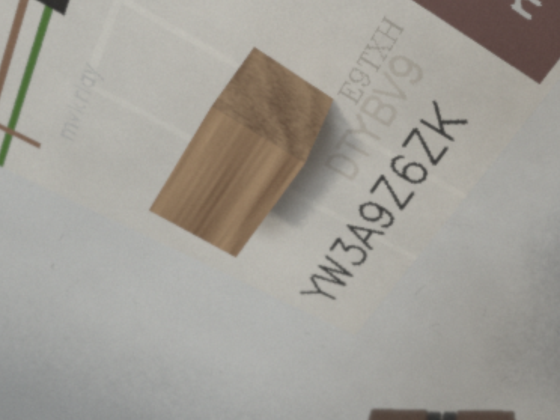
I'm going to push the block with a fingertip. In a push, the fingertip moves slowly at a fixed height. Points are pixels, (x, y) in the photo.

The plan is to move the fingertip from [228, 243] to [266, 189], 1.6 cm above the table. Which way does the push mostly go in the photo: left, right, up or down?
up

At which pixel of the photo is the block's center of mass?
[245, 152]

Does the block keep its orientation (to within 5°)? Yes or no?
No
